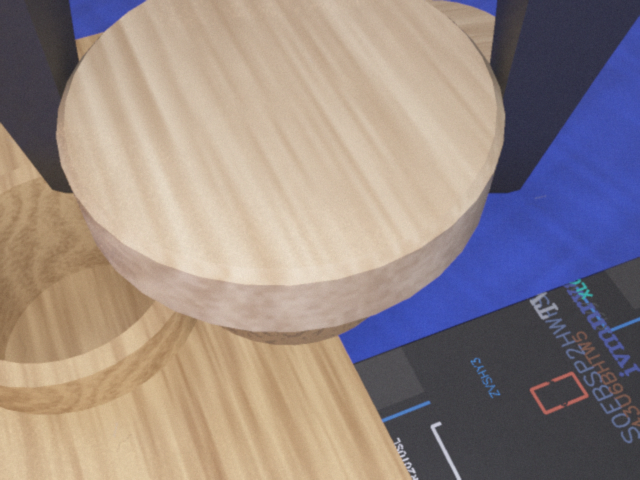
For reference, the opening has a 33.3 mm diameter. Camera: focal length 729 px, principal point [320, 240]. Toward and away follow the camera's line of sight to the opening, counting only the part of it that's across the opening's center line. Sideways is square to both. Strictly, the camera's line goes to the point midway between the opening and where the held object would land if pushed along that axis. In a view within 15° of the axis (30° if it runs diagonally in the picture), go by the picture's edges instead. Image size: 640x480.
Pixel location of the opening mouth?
[57, 258]
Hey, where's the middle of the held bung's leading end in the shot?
[290, 246]
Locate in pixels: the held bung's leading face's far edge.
[257, 168]
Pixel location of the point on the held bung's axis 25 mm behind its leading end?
[282, 107]
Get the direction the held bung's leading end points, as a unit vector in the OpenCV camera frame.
[0.00, 0.58, 0.81]
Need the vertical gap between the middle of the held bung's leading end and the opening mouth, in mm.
8 mm
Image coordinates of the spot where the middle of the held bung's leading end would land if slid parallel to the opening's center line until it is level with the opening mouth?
[292, 279]
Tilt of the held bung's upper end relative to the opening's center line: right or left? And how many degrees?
0°
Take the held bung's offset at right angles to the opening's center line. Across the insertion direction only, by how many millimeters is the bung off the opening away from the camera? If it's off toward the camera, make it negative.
-15 mm
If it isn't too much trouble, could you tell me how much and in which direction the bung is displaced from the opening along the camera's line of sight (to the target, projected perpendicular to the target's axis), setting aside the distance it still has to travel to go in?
15 mm toward the camera
